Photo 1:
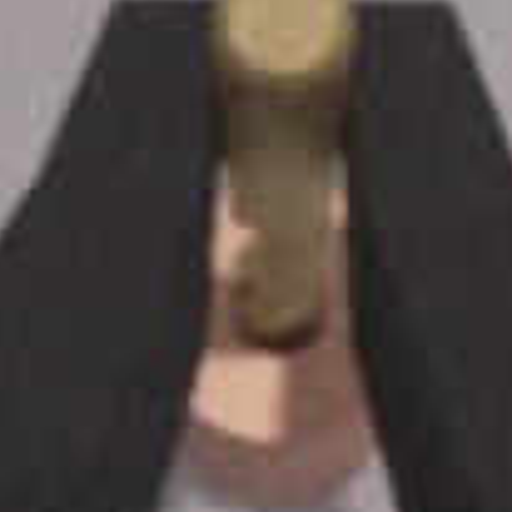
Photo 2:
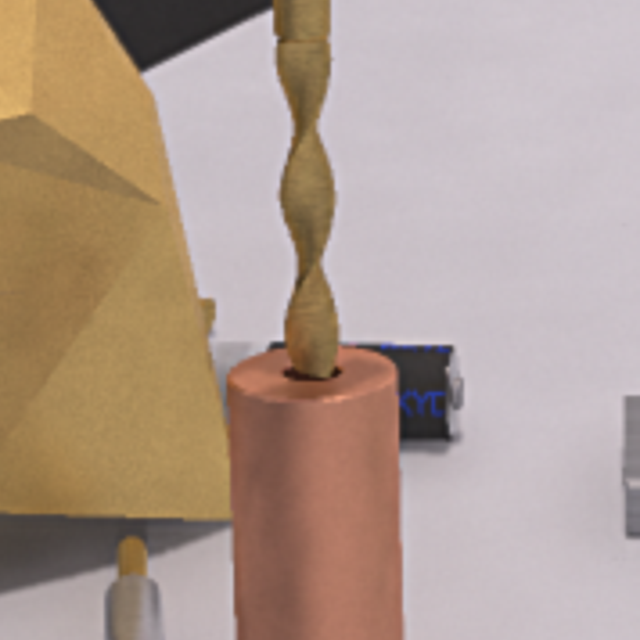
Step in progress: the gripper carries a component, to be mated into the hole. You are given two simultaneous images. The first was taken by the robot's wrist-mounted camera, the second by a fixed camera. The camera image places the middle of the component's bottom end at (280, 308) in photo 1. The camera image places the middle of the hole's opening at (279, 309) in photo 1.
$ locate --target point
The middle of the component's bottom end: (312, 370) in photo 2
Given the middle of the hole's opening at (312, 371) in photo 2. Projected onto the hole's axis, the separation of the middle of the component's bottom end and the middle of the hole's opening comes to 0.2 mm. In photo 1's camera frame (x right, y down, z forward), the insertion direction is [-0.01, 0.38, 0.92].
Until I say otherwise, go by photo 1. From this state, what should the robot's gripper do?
It's lined up and straight, so push it straight in.
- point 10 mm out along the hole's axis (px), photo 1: (280, 283)
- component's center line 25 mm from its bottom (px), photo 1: (280, 238)
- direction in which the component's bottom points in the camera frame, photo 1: [-0.01, 0.38, 0.92]
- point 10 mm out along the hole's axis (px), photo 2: (309, 290)
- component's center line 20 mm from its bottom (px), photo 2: (307, 208)
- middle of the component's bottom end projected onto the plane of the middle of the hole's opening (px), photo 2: (312, 371)
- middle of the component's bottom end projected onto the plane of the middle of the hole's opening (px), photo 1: (280, 308)
